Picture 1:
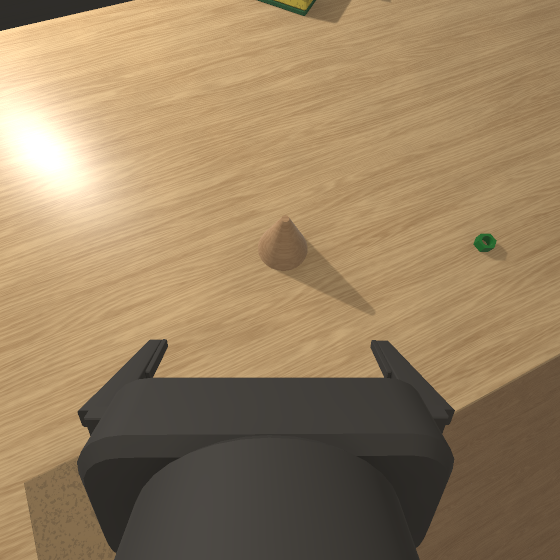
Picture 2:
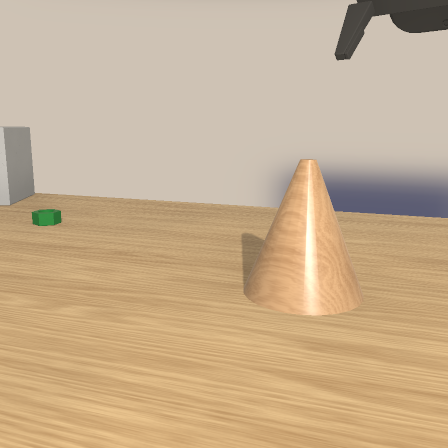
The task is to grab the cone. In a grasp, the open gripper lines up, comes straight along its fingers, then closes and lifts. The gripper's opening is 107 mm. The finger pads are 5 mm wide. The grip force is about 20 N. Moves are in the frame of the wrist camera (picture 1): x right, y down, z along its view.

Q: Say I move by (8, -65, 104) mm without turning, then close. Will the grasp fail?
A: Yes.

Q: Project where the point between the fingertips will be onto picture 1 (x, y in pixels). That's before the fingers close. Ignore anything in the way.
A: (283, 243)

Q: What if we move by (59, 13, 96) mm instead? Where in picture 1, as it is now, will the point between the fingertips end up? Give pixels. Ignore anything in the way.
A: (344, 334)

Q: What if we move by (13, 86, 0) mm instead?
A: (294, 506)

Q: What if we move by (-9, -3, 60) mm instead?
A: (260, 321)
